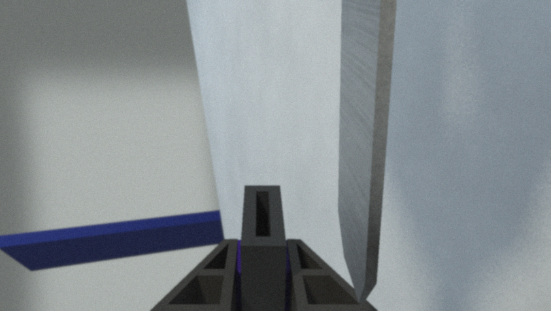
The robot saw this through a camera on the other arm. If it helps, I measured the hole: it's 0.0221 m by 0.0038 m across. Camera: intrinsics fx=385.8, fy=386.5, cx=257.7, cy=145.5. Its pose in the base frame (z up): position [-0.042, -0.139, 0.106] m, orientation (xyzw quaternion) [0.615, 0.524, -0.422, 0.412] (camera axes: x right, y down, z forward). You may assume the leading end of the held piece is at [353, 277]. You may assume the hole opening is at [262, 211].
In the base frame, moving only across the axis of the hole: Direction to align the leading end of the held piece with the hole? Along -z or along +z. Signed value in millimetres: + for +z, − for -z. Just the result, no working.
+4.8
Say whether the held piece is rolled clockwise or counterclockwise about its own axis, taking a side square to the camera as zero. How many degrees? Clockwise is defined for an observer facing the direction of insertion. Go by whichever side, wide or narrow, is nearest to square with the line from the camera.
15° counterclockwise
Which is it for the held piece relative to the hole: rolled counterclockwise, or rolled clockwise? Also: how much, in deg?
1° counterclockwise
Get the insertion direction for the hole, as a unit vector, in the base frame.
[0.88, -0.48, -0.06]
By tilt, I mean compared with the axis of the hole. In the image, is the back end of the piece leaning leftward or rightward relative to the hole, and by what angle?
Leftward, 4°
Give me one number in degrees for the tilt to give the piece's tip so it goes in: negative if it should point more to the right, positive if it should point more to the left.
+4°
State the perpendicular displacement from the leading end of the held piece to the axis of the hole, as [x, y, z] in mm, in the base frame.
[-17.5, -32.7, 4.8]
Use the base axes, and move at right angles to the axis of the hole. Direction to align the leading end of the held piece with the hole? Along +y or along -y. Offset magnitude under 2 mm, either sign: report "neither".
-y
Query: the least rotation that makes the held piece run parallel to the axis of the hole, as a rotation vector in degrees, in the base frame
[-2, -3, -1]
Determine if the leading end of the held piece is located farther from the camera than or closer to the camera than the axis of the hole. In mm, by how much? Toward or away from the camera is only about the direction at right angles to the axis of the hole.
31.6 mm closer
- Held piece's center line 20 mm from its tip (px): [357, 180]
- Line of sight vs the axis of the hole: 57°
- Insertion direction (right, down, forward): [0.00, 0.92, 0.40]
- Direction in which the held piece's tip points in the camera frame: [0.07, 0.92, 0.40]
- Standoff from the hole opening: 7.8 mm
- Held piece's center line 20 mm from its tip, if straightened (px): [365, 180]
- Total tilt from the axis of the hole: 4°
